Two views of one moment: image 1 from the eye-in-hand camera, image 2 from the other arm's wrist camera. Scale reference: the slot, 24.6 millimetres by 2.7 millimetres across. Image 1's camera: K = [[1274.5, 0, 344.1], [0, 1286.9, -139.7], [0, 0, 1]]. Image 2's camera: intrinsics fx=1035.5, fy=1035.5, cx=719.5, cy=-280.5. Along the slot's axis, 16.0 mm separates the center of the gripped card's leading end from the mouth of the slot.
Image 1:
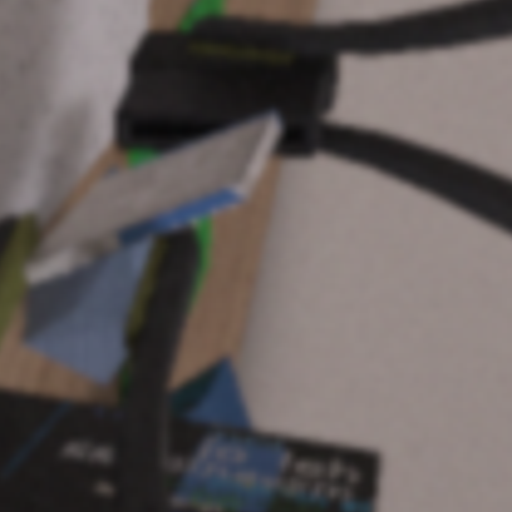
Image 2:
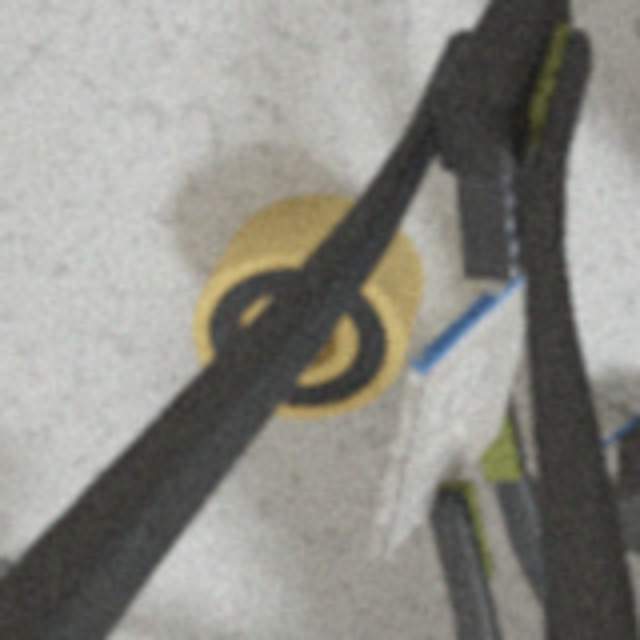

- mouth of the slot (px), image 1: (213, 134)
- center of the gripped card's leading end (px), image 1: (189, 153)
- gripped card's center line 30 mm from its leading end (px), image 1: (138, 227)
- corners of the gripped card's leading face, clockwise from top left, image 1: (99, 179), (274, 111), (280, 126), (105, 195)
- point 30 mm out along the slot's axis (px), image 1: (169, 262)
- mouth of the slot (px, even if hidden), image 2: (521, 196)
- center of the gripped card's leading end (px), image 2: (483, 301)
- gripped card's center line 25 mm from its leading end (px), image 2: (447, 451)
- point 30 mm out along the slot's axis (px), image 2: (537, 391)
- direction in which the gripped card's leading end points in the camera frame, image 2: [0.25, -0.94, -0.22]
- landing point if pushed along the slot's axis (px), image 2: (473, 195)
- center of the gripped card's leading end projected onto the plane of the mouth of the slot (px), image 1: (211, 93)
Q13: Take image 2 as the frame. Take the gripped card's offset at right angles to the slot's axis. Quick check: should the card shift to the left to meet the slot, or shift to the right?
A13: It should shift to the right.
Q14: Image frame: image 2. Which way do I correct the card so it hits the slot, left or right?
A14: right
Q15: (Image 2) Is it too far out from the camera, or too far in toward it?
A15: Too far out from the camera, 2.1 mm.
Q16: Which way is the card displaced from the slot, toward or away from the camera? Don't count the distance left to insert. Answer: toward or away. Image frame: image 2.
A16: away
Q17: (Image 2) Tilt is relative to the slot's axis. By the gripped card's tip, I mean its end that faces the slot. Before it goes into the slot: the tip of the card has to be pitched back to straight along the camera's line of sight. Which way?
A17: Away from the lens
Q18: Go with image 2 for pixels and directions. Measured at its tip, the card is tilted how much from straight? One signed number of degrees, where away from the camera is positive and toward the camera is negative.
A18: -4°
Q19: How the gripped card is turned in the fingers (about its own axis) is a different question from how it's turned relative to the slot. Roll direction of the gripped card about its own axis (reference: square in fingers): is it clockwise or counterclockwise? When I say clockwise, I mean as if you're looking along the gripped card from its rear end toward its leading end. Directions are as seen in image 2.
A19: counterclockwise
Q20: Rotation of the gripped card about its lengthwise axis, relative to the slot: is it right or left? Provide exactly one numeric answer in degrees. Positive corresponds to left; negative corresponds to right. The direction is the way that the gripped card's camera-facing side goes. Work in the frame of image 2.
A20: 23
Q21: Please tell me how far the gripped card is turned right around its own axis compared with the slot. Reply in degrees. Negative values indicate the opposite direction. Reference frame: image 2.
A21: -23
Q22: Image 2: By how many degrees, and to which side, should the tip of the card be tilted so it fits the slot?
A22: 15° to the left
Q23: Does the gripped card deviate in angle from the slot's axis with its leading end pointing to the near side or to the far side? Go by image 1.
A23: far side
